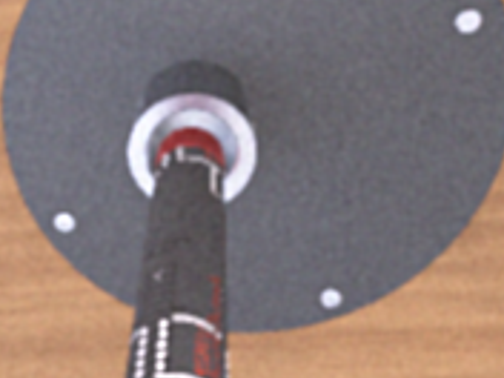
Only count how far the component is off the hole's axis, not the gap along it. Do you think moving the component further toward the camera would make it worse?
Yes
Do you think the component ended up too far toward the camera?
Yes
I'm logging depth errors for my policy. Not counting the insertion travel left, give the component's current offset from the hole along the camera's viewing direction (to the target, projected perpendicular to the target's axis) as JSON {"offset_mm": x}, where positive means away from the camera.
{"offset_mm": -2.1}
